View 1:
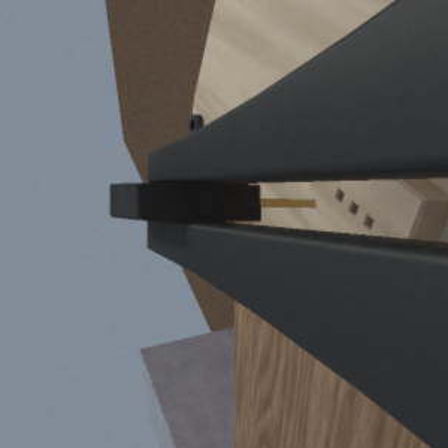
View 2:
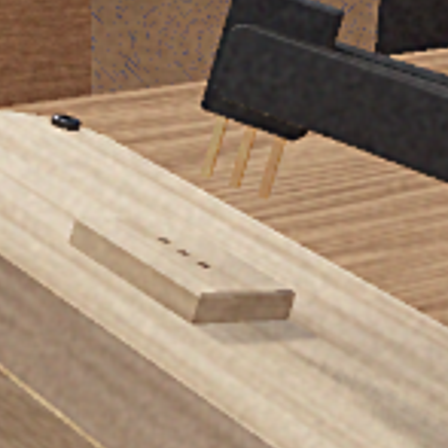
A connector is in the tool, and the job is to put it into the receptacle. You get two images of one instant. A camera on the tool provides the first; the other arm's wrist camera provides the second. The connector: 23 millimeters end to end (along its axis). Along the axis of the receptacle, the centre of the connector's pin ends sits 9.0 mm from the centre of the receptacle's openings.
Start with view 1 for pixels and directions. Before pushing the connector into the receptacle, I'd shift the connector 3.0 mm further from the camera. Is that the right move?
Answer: Not yet. Roll the connector 29° clockwise, as seen from its back end. Then make that move, and slide it straight in.
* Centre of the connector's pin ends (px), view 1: x=298, y=203
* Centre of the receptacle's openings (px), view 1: x=353, y=208
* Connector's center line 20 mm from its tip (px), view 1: x=142, y=201
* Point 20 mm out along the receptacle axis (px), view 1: x=202, y=201
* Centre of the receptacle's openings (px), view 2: x=185, y=252
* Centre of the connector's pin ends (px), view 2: x=233, y=186
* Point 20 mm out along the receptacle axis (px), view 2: x=236, y=85
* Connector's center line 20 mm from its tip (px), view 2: x=285, y=17
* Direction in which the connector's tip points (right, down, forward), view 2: [-0.30, 0.94, 0.17]
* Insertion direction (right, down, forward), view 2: [-0.30, 0.94, 0.13]
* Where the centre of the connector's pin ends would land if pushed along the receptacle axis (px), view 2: x=210, y=261
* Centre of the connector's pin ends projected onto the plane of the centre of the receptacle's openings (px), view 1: x=367, y=206
